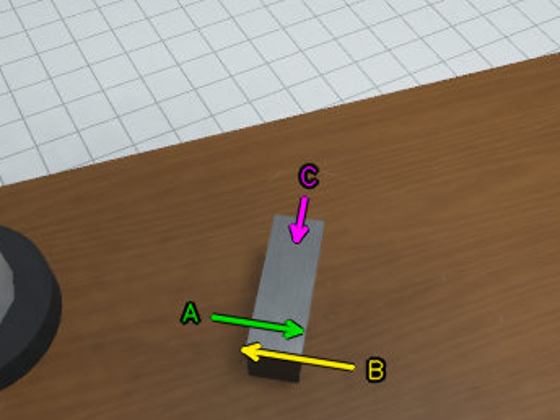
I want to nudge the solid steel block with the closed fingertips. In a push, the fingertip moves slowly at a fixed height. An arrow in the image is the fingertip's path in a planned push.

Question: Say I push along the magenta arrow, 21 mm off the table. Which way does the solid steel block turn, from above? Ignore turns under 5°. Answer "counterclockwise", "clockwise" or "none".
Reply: none
